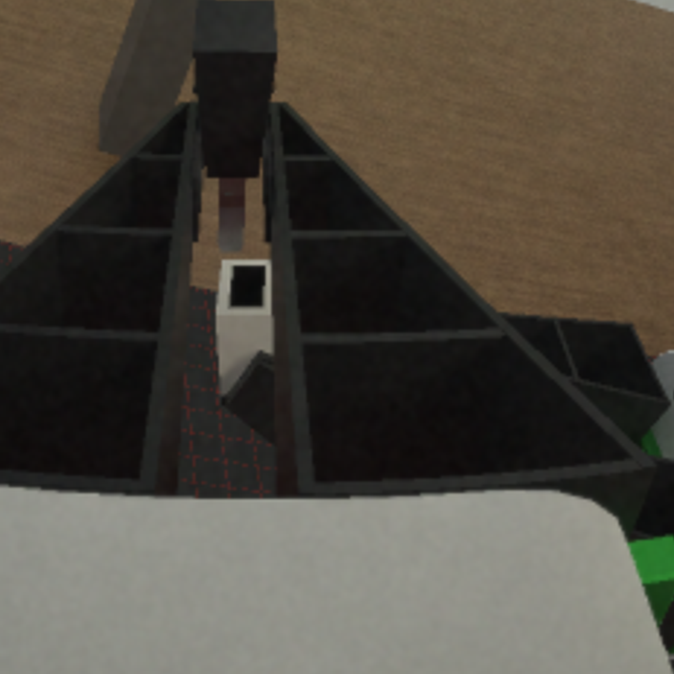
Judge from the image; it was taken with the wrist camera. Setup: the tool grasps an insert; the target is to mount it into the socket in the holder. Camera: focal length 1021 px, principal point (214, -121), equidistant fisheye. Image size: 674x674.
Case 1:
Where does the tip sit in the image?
(230, 236)
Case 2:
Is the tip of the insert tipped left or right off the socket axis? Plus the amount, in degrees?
Left, 4°
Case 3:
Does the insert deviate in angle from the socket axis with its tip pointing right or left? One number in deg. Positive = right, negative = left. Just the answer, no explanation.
-4
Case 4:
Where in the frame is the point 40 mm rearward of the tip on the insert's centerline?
(234, 61)
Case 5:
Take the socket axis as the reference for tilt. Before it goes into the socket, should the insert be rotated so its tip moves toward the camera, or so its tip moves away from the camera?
It should be rotated so its tip moves toward the camera.
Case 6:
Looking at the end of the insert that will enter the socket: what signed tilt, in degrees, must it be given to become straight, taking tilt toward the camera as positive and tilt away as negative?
8°
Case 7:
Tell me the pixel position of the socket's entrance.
(247, 286)
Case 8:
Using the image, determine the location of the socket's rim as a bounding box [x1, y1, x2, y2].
[228, 265, 265, 308]
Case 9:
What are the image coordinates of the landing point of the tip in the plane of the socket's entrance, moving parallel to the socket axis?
(233, 278)
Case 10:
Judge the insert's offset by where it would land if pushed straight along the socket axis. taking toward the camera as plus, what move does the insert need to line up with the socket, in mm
+3 mm
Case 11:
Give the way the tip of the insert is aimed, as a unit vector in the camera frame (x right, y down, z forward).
[-0.01, 0.95, 0.32]
